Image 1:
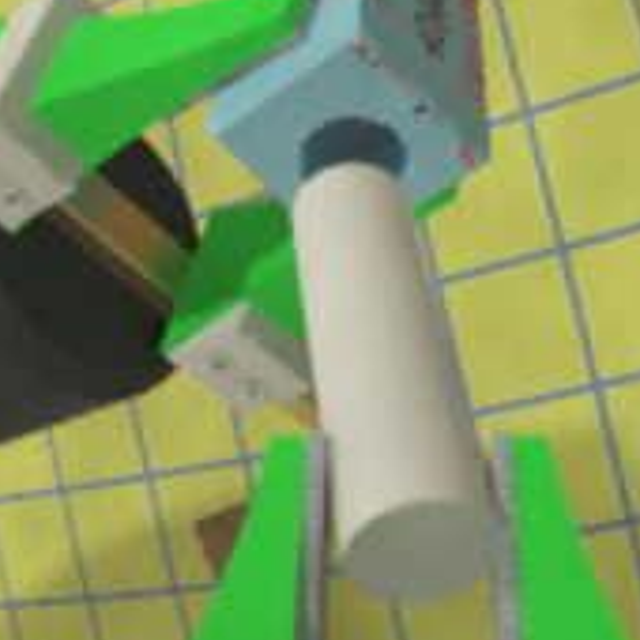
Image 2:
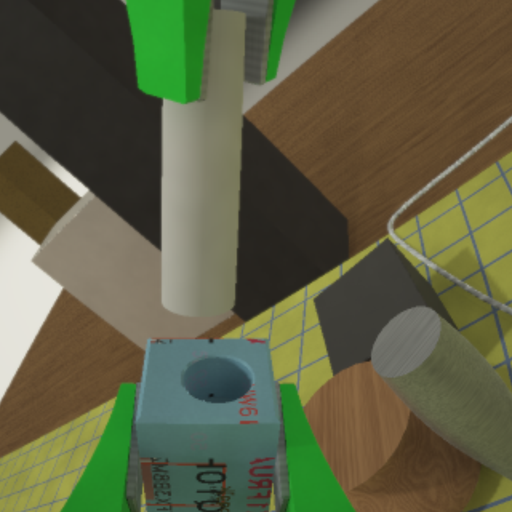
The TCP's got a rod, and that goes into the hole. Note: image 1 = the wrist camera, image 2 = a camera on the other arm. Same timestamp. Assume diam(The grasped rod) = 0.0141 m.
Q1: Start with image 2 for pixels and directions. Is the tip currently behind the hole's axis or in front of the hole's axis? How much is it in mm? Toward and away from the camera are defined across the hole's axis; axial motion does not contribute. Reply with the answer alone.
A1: 3.4 mm behind

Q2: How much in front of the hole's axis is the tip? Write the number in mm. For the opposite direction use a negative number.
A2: -3.4

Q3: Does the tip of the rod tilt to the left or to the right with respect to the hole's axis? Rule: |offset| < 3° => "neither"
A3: neither

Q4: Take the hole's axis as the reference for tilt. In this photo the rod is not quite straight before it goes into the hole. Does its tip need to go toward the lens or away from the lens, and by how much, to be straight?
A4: Away from the lens, 10°

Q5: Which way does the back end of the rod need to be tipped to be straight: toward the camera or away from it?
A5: The back end needs to be tipped toward the camera.

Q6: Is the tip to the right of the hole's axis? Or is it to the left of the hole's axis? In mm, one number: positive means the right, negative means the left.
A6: -3.9
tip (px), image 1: (350, 213)
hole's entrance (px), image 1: (354, 163)
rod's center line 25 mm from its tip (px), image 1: (378, 347)
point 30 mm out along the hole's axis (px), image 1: (346, 323)
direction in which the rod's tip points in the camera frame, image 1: [-0.16, -0.45, 0.88]
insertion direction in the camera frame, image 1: [0.00, -0.53, 0.85]
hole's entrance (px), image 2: (217, 377)
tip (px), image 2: (198, 301)
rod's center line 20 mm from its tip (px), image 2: (200, 200)
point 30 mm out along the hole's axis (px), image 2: (219, 248)
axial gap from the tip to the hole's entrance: 16.5 mm
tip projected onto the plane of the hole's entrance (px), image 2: (199, 366)
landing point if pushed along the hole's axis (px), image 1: (355, 131)
